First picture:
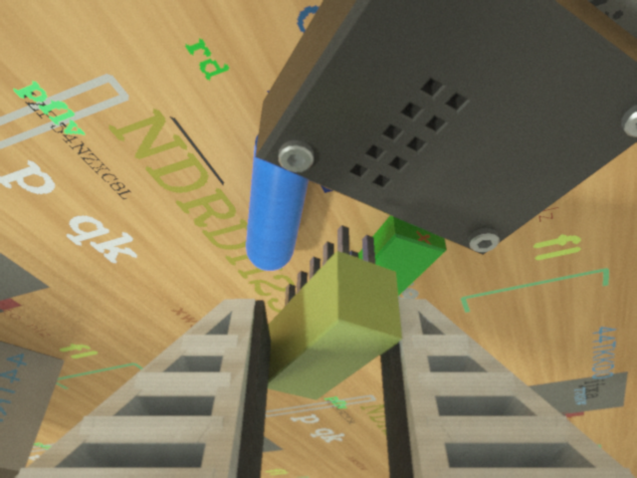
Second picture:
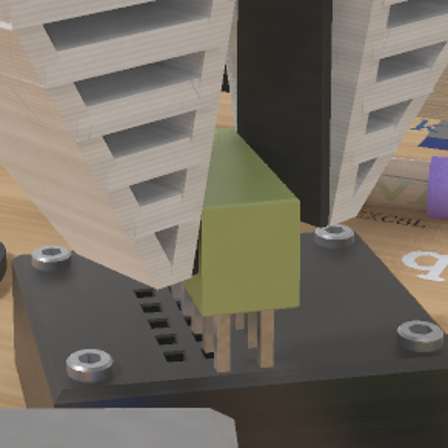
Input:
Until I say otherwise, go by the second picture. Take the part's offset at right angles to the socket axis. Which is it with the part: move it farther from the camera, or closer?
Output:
Move it farther from the camera, 24 mm.

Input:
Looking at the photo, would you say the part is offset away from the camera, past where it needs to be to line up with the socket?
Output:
No

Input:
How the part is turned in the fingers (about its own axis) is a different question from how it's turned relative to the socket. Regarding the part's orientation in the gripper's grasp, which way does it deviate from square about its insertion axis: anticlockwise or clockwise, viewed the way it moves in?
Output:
Clockwise

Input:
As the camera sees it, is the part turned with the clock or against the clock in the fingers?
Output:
with

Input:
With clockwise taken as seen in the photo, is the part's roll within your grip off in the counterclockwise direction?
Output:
No

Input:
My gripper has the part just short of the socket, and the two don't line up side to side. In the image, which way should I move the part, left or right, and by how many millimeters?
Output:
Left, 5 mm
